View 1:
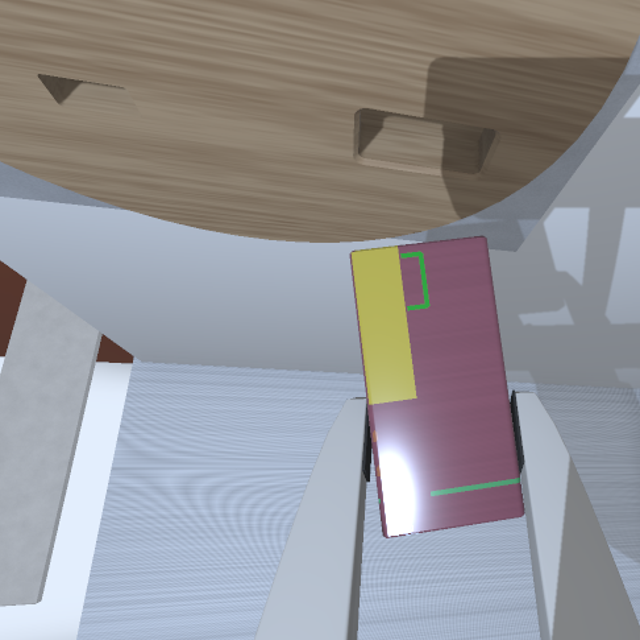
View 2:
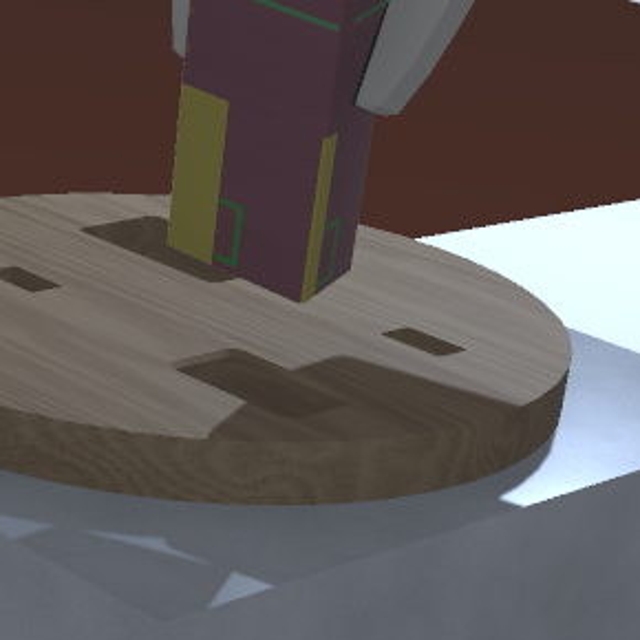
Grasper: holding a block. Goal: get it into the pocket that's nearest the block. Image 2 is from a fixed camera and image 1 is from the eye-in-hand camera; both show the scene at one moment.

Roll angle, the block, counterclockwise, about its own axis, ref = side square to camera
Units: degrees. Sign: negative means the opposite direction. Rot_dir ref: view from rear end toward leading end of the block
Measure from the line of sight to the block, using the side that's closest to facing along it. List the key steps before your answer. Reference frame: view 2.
Across its leading end, its midline runs from [192, 228] to [325, 287]
Square to the camera, that would run from [177, 249] to [339, 265]
So it's rolled about 31° clockwise
Final answer: -31

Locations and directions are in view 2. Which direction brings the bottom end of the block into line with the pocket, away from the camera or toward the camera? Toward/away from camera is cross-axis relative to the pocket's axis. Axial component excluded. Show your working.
View 2: leading end at [257, 257], pocket at [261, 382]
View 1: leading end at [419, 251], pocket at [425, 148]
Let g be the gap along the axis, d the offset away from view 2's camera, and s the offset to the right in view 2
s ≈ -3.9 mm
In view 2 it looks 25.3 mm out along the axis: 0.94 g + 0.34 d = 25.3
In view 1 it looks 25.8 mm out along the axis: 0.78 g - 0.52 d - 0.35 s = 25.8
Solving: g = 28.5 mm, d = -4.3 mm
Final answer: Away

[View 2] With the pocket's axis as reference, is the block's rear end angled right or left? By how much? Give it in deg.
0 degrees

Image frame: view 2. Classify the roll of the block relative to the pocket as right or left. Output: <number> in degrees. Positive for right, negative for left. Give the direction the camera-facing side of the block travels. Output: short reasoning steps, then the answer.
Across its leading end, its midline runs from [192, 228] to [325, 287]
Matched to the pocket, that would run from [202, 223] to [315, 293]
So it's rolled about 11° right
Final answer: 11

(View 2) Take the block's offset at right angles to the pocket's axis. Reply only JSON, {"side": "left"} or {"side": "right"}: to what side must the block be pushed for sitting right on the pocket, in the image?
{"side": "right"}

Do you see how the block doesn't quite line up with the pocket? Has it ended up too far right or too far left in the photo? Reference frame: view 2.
It's ended up too far left.

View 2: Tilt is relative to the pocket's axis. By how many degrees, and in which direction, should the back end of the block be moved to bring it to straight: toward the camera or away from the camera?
15°, away from the camera

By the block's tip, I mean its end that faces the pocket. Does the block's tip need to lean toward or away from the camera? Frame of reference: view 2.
It needs to lean toward the camera.

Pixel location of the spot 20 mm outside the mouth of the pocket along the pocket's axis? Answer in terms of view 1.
[424, 212]

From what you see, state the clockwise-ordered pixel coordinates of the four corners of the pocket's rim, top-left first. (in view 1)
[359, 110], [498, 133], [478, 178], [357, 161]

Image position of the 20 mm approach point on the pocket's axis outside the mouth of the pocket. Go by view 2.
[272, 292]

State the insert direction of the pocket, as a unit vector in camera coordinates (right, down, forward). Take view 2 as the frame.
[-0.05, 0.90, 0.43]

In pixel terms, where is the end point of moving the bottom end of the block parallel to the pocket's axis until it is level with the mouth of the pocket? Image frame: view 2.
[242, 386]

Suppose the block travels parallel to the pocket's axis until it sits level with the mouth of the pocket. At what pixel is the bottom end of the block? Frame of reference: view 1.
[421, 161]

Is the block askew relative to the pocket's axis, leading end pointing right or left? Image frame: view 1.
Left
